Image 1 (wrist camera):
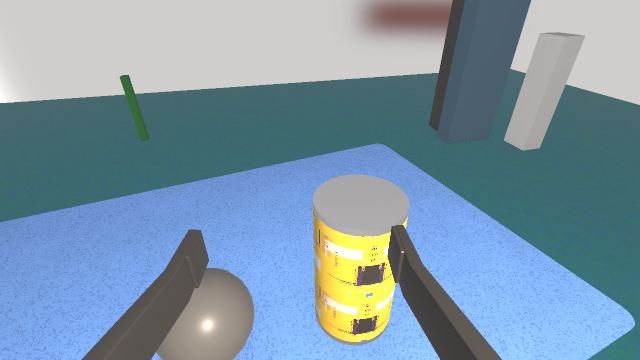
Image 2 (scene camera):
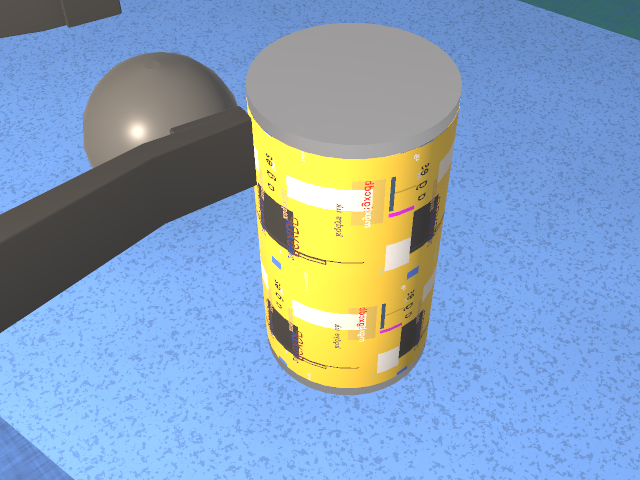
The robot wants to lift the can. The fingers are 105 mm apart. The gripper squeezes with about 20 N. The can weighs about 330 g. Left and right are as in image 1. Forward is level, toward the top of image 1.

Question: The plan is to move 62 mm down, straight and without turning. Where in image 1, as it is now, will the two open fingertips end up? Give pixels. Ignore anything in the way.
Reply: [224, 313] and [378, 308]

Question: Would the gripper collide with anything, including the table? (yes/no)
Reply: yes
